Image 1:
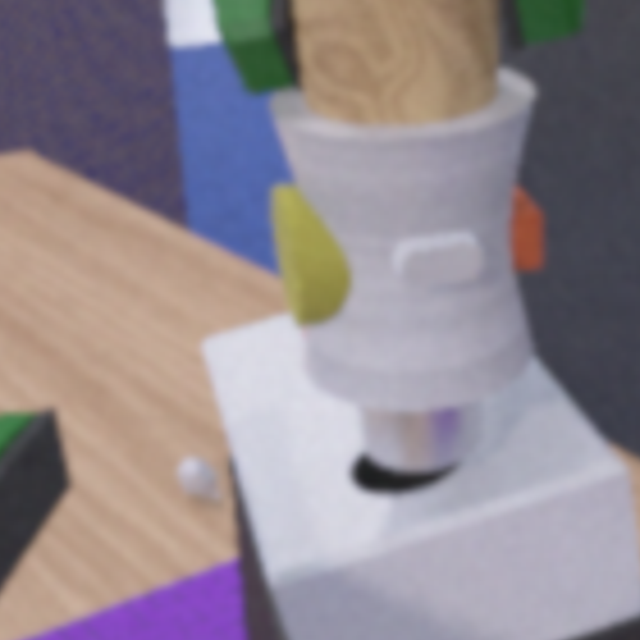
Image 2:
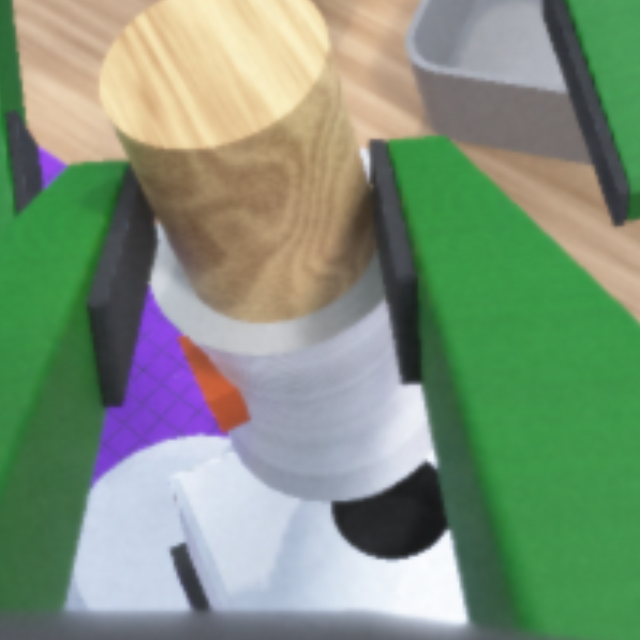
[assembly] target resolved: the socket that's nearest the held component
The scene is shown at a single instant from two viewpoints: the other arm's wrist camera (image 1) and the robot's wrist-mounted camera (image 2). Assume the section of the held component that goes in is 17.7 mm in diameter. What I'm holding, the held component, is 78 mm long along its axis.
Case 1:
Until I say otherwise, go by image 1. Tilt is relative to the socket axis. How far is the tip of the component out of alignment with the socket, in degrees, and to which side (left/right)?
9 degrees, left
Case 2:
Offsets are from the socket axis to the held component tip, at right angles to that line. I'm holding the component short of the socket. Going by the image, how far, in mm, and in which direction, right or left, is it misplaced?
3 mm, right
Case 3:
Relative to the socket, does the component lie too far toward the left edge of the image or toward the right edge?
It lies too far toward the right edge.
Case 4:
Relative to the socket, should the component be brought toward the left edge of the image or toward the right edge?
It should be brought toward the left edge.
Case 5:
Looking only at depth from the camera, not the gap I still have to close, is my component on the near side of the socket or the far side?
It's on the near side.
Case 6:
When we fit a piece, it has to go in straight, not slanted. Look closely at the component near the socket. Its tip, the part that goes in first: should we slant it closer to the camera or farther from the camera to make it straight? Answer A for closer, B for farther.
A
